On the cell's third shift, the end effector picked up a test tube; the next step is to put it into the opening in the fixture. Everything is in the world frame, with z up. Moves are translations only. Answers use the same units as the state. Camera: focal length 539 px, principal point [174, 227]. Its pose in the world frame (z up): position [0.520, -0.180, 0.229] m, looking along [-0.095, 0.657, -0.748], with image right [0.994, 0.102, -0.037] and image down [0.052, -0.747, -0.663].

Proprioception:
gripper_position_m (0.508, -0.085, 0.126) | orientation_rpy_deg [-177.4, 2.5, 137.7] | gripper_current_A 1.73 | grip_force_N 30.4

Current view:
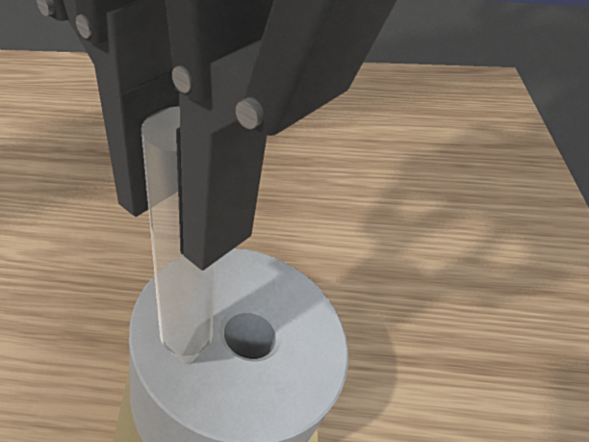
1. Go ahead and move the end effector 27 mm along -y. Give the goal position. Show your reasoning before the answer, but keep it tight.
Now at (0.508, -0.085, 0.126)
Move by (0.000, -0.027, 0.000)
x: 0.508 + 0.000 = 0.508
y: -0.085 - 0.027 = -0.112
z: 0.126 + 0.000 = 0.126
Answer: (0.508, -0.112, 0.126)
